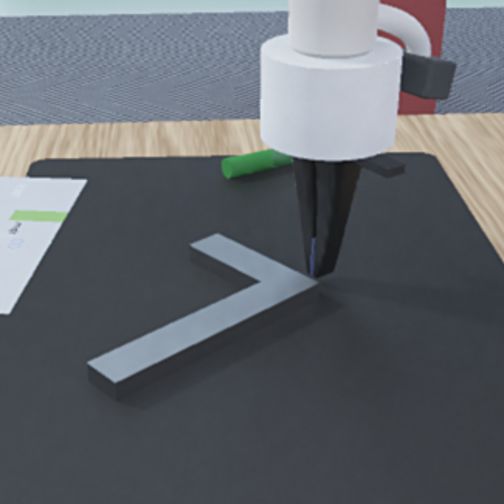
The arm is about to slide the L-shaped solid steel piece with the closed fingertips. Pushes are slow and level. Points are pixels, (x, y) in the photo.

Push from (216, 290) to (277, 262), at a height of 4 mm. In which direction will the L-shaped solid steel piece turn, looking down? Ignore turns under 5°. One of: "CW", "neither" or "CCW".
CW
